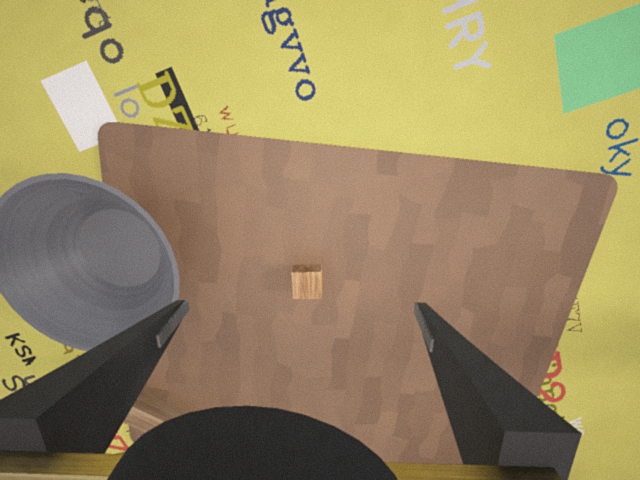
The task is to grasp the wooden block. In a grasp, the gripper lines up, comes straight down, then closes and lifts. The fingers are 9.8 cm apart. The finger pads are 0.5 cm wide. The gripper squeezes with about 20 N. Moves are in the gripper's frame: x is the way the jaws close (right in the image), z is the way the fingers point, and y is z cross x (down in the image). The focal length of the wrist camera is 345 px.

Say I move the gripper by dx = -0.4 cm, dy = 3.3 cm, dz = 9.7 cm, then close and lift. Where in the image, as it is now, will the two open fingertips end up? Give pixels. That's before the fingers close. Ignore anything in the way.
(241, 278) and (375, 279)

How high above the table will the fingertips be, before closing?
1.0 cm

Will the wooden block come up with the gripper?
Yes

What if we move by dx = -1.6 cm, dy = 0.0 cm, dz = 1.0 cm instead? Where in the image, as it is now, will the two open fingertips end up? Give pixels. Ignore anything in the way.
(165, 293) and (374, 295)

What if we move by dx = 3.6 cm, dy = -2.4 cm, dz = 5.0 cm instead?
(283, 220) and (465, 220)

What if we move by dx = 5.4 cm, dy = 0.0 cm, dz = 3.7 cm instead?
(316, 271) and (503, 272)
